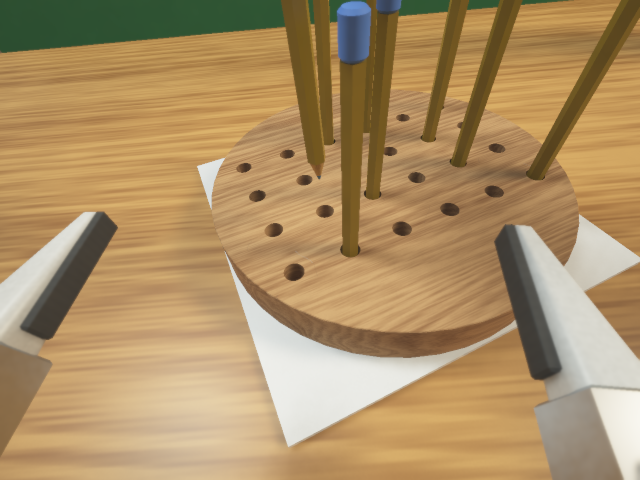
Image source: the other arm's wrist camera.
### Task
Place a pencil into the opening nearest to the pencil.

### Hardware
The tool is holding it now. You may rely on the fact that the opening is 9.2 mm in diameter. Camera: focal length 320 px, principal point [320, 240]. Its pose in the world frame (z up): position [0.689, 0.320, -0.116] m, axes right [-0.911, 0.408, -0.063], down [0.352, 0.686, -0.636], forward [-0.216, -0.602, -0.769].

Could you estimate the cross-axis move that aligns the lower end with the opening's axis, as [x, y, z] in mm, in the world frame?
[-3.5, -4.9, 0.0]

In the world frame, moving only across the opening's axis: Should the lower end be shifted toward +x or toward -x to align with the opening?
-x

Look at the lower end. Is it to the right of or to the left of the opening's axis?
Left

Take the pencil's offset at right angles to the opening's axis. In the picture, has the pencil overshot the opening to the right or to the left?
It has overshot to the left.

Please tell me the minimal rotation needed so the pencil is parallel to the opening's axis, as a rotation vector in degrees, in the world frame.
[-2, -2, 0]

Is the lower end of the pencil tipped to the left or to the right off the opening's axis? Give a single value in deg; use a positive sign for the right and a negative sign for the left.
3

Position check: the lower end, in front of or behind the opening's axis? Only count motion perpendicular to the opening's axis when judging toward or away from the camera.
In front

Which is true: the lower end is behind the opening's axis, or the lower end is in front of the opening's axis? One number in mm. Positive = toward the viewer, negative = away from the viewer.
6
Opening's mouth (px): [325, 211]
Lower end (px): [319, 179]
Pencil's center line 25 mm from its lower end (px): [312, 126]
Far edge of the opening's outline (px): [324, 204]
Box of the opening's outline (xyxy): [315, 204, 334, 217]
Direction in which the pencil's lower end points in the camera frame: [0.11, 0.64, 0.76]
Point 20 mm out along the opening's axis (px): [322, 180]
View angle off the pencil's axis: 51°
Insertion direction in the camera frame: [0.06, 0.64, 0.77]
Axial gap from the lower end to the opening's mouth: 26 mm
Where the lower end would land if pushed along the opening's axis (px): [322, 219]
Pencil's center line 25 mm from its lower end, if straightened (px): [315, 126]
